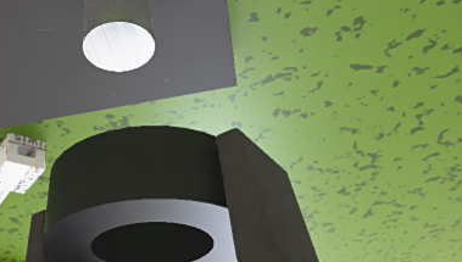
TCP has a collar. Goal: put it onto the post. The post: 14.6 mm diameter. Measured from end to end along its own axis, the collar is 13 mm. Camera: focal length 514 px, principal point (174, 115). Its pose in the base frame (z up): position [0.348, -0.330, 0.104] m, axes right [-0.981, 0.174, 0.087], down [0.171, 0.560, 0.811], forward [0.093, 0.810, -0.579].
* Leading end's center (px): (151, 180)
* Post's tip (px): (119, 47)
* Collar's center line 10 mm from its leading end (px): (152, 231)
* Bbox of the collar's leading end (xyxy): [50, 124, 250, 221]
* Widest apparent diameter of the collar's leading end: 200 px
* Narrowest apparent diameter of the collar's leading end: 97 px
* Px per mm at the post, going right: 4.9
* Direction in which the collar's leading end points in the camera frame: [-0.04, -0.81, 0.58]
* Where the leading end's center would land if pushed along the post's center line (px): (143, 65)
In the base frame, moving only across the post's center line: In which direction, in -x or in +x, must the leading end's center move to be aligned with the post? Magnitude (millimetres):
3.6 mm +x
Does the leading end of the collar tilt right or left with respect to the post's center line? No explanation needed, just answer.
Right
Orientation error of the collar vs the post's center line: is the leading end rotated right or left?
Right
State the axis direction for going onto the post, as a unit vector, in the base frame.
[0.00, 0.00, -1.00]
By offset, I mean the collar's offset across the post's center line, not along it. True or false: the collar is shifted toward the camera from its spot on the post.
False
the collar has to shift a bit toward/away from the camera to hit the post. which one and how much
toward, 5.9 mm
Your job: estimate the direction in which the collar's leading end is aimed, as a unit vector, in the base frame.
[-0.04, 0.01, -1.00]
